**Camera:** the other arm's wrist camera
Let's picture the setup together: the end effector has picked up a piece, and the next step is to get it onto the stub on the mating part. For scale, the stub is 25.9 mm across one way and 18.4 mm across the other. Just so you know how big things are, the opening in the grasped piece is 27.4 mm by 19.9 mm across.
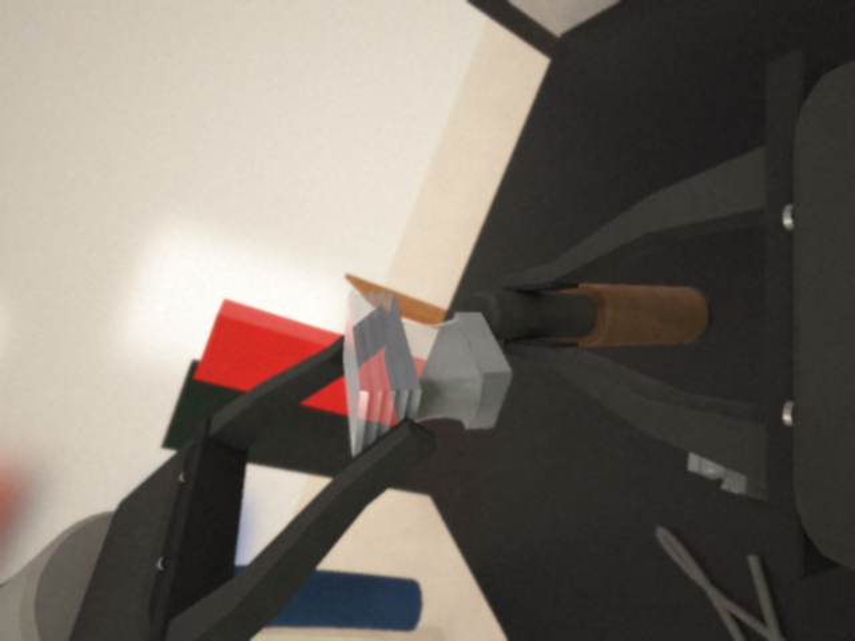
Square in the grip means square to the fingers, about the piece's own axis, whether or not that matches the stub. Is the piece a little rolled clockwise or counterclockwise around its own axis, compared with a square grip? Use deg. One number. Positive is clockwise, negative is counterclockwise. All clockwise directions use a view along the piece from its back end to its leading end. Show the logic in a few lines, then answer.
Across its leading end, its midline runs from (478, 394) to (495, 339)
Square in the fingers, that would run from (478, 394) to (495, 338)
So it's rolled about 1° clockwise
Answer: 1

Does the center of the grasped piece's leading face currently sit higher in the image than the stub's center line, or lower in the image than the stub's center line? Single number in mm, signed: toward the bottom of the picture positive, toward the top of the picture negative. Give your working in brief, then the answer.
Leading end at (486, 367), stub at (476, 315)
Gap along the axis ≈ 4.2 mm
Pushed straight on, it lands at (497, 367)
Its miss has a component of 52.5 px toward the bottom of the picture
Scale that way ≈ 2.75 px/mm
Offset = 52.5 / 2.75 = 19.1 mm
Answer: 19.1

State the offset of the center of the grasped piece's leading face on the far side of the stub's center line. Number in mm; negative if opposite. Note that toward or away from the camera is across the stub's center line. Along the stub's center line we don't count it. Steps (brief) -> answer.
Leading end at (486, 367), stub at (476, 315)
Gap along the axis ≈ 4.2 mm
Pushed straight on, it lands at (497, 367)
Its miss has a component of 18.6 px to the near side
Scale that way ≈ 1.39 px/mm
Offset = 18.6 / 1.39 = 13.4 mm
Answer: -13.4

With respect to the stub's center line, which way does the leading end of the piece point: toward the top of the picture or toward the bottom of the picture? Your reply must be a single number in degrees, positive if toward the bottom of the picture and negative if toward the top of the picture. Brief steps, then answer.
Leading end at (486, 367)
30 mm back along its center line: (401, 370)
If it were straight, that would be at (405, 372)
The difference has a component of 1.5 px toward the top of the picture
At about 3.1 px/mm, that's 1.5 / 3.1 = 0.5 mm
Its back end leans asin(0.5 / 30) = 1° that way, so its leading end points toward the bottom of the picture
Answer: 1

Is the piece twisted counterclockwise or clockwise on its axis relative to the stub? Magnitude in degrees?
35° clockwise

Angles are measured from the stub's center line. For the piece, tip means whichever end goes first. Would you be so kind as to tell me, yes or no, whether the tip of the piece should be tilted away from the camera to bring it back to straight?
Yes

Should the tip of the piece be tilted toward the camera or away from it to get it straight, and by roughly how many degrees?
Away from the camera, 7°
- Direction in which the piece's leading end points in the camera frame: [0.96, 0.01, 0.27]
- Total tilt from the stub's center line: 7°
